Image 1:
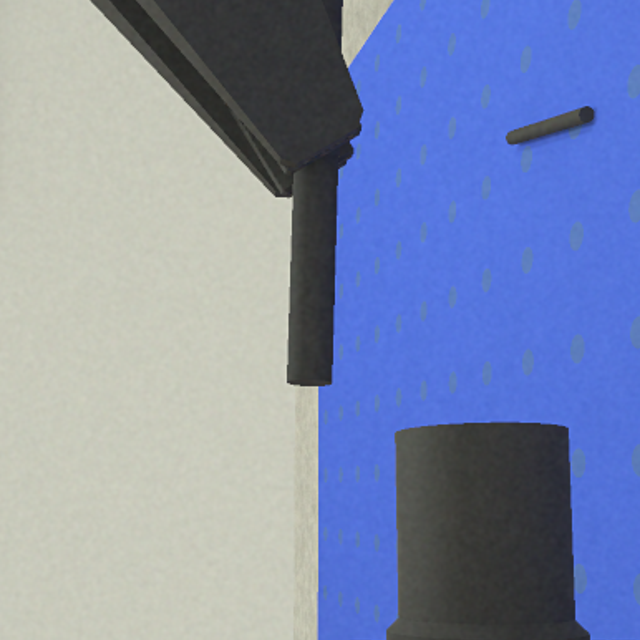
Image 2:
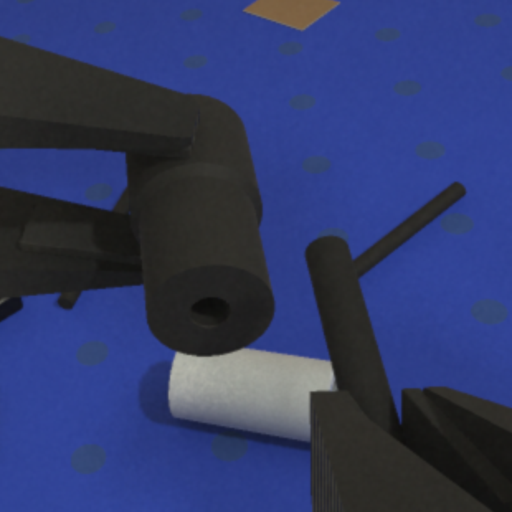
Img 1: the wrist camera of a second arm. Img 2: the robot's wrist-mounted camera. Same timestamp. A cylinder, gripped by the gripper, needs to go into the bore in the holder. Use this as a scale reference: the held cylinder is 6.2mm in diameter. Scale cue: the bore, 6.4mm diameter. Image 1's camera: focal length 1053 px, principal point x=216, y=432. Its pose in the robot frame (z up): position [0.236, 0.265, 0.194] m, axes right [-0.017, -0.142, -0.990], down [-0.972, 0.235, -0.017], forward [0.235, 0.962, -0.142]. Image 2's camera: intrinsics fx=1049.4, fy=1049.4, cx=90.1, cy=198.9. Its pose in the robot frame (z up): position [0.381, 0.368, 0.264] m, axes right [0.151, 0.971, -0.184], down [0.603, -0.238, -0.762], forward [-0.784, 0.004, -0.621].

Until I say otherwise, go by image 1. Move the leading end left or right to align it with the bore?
right

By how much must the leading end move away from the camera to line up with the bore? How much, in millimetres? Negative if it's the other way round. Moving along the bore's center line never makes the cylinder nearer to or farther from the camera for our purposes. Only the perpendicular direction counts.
-11.5

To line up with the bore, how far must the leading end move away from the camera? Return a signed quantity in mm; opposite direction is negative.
-11.5

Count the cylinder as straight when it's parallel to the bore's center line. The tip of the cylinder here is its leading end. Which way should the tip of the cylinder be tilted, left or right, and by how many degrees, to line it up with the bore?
Right, 2 degrees

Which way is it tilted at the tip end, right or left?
left
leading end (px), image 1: x=309, y=383
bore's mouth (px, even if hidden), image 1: x=480, y=431
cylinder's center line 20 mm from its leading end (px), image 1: x=313, y=238
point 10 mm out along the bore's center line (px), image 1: x=477, y=349
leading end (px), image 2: x=326, y=251
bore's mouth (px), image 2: x=210, y=312
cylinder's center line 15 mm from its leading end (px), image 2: x=348, y=332
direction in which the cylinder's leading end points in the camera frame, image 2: [-0.02, -0.66, 0.75]
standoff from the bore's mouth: 8.1 mm
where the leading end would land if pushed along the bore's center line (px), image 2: x=316, y=214
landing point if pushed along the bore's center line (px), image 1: x=310, y=442
